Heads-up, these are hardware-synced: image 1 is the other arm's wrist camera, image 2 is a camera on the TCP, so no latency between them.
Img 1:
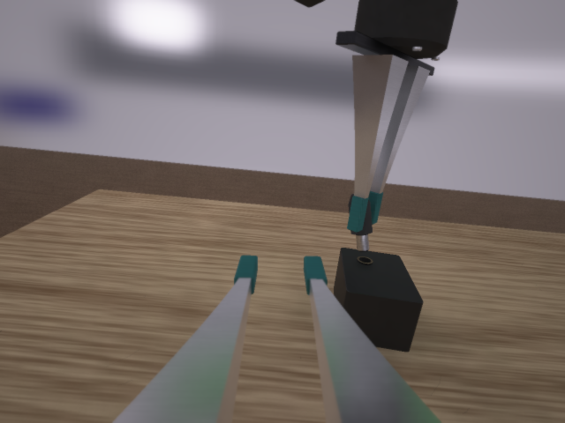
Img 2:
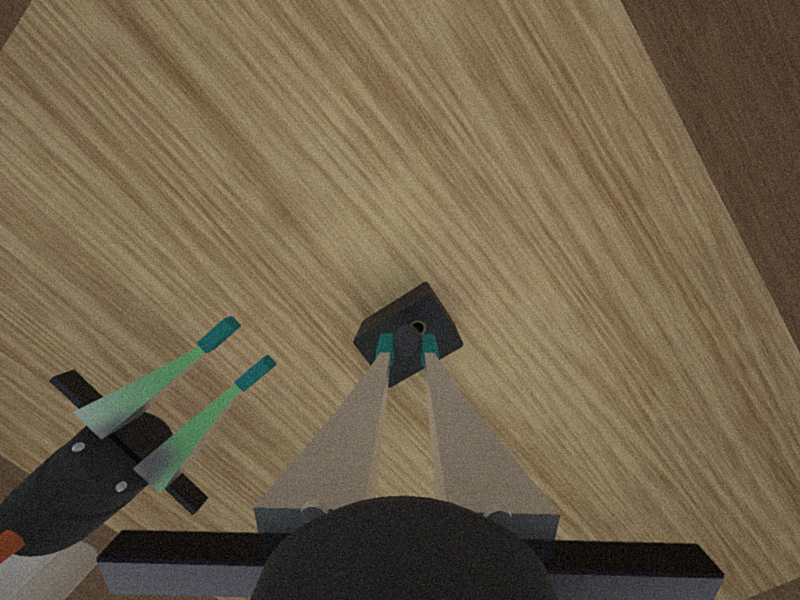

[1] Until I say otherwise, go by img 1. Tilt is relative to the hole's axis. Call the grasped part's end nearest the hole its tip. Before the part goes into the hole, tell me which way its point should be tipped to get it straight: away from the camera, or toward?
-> Away

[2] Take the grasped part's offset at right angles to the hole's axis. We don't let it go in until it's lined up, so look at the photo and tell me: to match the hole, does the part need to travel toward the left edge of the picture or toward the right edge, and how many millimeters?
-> Toward the right edge, 3 mm

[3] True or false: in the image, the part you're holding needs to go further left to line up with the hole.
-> False

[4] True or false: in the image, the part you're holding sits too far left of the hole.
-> True

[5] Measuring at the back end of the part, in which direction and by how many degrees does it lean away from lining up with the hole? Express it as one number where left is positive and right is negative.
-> +15.5°

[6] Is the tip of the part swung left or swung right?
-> It's swung right.

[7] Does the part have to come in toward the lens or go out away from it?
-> out

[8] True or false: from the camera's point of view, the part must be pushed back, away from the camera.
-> True
